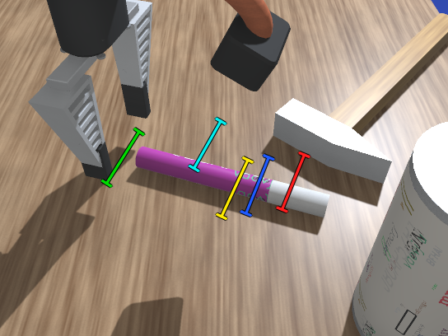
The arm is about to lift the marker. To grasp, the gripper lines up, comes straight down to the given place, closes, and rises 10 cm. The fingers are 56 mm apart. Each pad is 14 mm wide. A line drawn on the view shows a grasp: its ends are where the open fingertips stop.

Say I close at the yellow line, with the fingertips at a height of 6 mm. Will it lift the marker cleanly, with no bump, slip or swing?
Yes.
